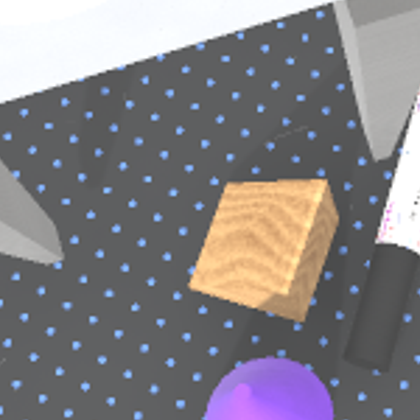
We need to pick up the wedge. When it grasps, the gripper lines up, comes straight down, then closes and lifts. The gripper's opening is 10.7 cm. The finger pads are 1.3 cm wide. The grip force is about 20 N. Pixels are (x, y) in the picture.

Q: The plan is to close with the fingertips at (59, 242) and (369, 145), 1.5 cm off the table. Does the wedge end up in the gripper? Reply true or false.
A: false
